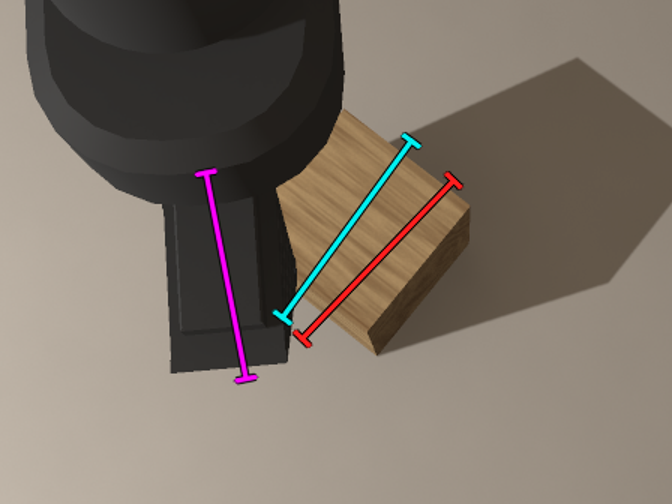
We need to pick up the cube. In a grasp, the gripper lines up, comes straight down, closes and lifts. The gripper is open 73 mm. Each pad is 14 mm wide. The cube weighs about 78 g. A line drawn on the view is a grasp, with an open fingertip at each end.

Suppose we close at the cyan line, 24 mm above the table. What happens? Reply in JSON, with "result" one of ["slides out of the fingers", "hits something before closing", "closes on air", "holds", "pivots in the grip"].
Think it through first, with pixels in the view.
Open fingertips: (282, 317) and (411, 140)
Way in: clear.
The fingers overlap it by 27 mm from their tips.
Width at the pads: 51 mm
Once gripped, the pads press on it head-on.
Weight: about 78 g
Center of mass: (361, 237), 6 mm horizontally from the middle of where it's gripped
The pads can hold that.
Answer: {"result": "holds"}
